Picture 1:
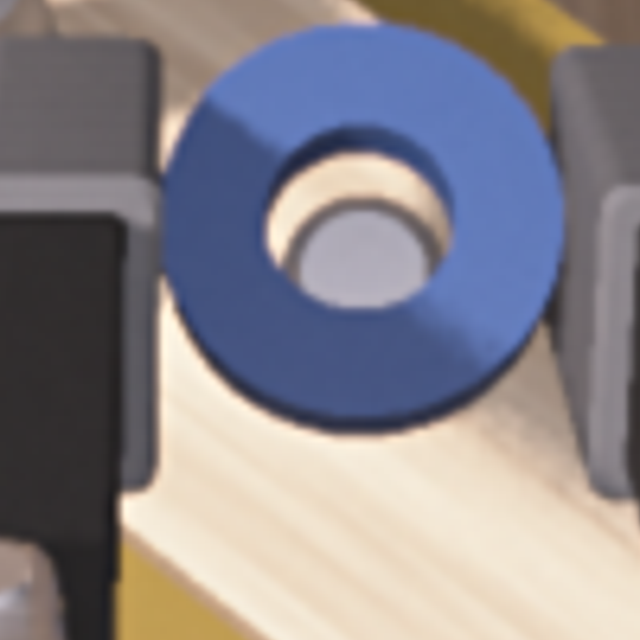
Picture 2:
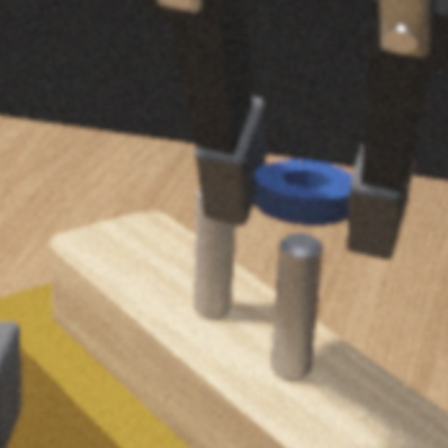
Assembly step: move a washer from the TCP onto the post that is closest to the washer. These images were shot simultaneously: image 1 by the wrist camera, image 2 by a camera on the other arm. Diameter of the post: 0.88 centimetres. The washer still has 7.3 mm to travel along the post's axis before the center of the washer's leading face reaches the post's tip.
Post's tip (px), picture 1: (363, 272)
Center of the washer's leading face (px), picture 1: (359, 244)
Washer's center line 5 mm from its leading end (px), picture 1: (360, 218)
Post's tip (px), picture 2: (301, 240)
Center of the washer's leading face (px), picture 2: (303, 206)
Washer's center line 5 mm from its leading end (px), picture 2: (306, 181)
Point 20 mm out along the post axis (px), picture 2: (309, 144)
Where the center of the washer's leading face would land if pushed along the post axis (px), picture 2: (300, 240)
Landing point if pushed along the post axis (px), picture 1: (359, 271)
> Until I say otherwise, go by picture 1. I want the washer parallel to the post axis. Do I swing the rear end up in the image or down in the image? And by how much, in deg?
Down, 4°
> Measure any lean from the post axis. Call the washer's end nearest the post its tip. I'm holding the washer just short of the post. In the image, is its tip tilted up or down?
Down
